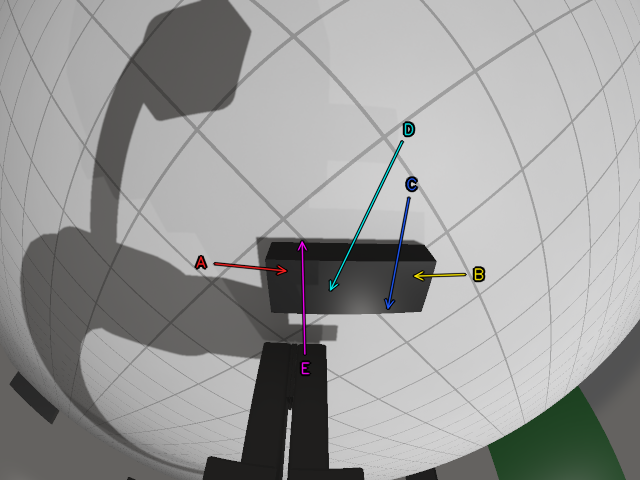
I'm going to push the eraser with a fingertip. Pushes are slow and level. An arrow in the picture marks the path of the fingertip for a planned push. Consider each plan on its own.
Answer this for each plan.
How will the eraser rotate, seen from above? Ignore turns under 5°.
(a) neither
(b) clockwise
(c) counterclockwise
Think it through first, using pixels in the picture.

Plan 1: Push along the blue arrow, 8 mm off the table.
Center of mass: (350, 279)
Path: (408, 198) to (388, 307)
Looking along the push, its line passes 17 mm left of the center of mass.
Pushing on the left turns it clockwise.
Answer: b

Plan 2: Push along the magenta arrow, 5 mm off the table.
Center of mass: (350, 279)
Path: (304, 354) to (302, 242)
Looking along the push, its line passes 18 mm left of the center of mass.
Pushing on the left turns it clockwise.
Answer: b
